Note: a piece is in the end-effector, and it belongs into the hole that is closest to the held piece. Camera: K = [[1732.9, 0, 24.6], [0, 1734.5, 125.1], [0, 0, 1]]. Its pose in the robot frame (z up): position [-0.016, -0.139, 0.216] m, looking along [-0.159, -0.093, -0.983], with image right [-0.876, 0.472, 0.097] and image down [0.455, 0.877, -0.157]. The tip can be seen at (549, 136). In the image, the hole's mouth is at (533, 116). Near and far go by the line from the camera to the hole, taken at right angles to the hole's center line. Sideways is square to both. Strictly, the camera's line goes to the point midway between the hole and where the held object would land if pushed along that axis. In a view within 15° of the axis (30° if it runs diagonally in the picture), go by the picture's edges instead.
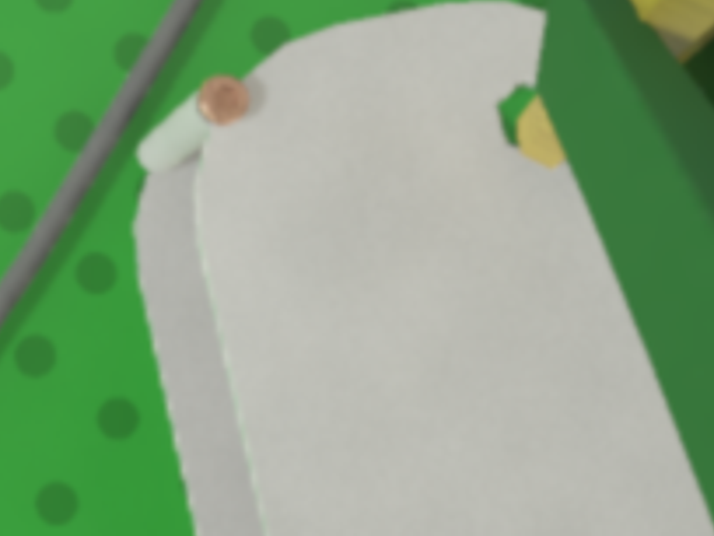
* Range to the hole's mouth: 19.2 cm
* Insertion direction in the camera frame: [-0.10, 0.16, 0.98]
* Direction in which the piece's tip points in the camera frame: [0.16, 0.15, 0.98]
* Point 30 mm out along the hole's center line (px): (663, 62)
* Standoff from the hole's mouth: 4 mm
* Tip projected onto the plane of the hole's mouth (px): (532, 142)
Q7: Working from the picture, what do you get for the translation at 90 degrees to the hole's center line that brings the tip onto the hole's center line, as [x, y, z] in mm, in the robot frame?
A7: [-1.6, -2.3, 0.0]
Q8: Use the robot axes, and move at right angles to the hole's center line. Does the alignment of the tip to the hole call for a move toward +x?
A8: No
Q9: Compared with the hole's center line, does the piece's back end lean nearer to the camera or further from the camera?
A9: Nearer
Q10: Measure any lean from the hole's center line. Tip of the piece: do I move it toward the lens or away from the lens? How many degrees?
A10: Toward the lens, 14°
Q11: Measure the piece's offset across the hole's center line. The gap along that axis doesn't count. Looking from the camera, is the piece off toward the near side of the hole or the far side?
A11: Near side
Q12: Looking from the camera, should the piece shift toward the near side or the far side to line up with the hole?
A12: Far side
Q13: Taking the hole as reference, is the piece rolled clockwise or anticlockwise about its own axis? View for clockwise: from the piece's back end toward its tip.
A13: Clockwise
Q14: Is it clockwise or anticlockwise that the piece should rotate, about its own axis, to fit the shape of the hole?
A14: Anticlockwise
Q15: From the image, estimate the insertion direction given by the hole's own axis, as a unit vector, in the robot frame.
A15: [0.00, 0.00, -1.00]
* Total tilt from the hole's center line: 15°
